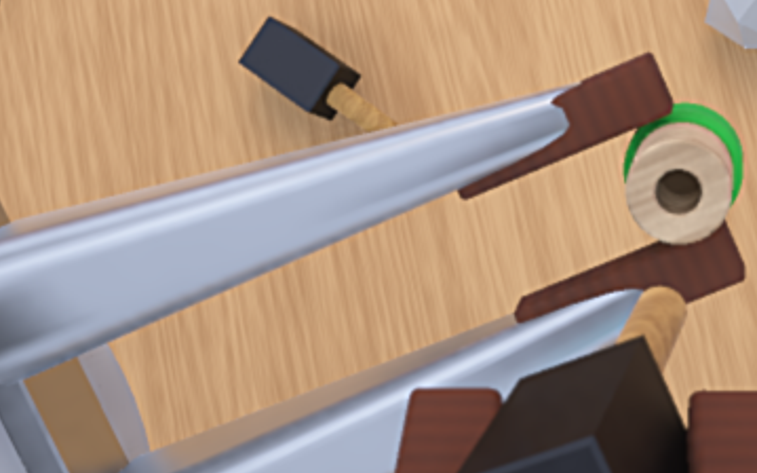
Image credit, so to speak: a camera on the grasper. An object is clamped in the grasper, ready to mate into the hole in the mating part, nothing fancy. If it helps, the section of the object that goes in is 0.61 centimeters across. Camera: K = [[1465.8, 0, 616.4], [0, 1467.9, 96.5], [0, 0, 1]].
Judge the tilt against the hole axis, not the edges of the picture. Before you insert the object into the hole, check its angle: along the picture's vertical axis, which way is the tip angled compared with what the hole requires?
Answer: Up

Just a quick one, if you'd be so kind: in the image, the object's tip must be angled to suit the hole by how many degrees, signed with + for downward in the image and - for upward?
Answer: +4°

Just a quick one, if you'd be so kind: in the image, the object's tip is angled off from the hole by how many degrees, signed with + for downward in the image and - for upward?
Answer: -4°

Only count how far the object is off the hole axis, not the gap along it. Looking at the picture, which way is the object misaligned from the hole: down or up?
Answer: Down

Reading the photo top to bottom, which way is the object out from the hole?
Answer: Toward the bottom

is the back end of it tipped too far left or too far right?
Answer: left

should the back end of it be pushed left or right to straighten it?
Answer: right
